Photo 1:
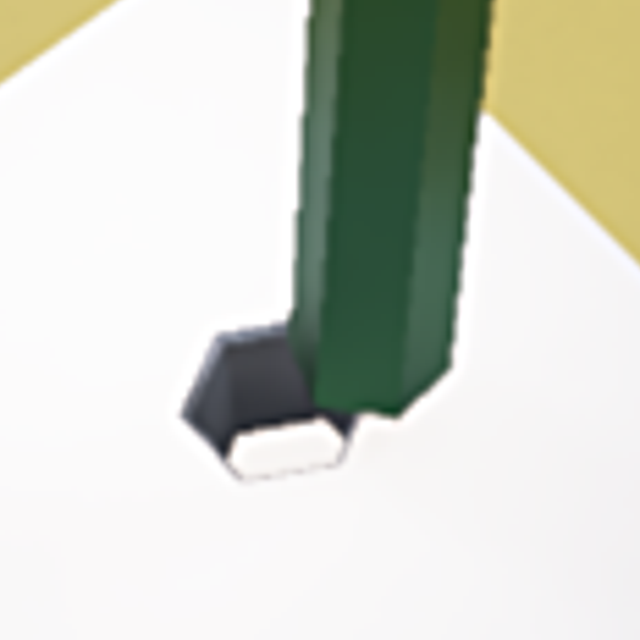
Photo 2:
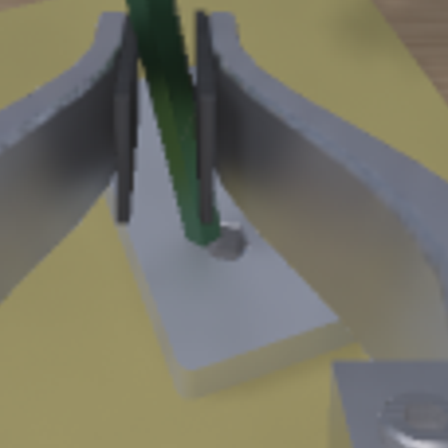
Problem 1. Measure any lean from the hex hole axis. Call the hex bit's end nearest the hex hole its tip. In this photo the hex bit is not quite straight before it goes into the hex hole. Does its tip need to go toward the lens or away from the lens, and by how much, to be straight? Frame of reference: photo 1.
Away from the lens, 4°
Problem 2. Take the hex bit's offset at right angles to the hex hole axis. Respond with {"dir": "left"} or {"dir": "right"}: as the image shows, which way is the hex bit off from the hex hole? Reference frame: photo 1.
{"dir": "right"}
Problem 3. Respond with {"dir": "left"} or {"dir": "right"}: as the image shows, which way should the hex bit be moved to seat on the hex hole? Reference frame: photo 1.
{"dir": "left"}
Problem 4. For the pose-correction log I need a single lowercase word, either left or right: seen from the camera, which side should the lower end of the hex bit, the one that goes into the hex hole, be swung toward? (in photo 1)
right
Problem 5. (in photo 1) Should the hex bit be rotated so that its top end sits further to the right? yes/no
no
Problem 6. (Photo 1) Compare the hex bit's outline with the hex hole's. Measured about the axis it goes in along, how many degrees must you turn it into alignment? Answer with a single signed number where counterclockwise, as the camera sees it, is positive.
+20 degrees
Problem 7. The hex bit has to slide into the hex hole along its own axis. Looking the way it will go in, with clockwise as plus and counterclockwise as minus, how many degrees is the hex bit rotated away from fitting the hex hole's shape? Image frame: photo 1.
+20°
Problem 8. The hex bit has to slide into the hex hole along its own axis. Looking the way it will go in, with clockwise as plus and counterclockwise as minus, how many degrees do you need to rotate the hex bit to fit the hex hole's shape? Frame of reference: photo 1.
-20°
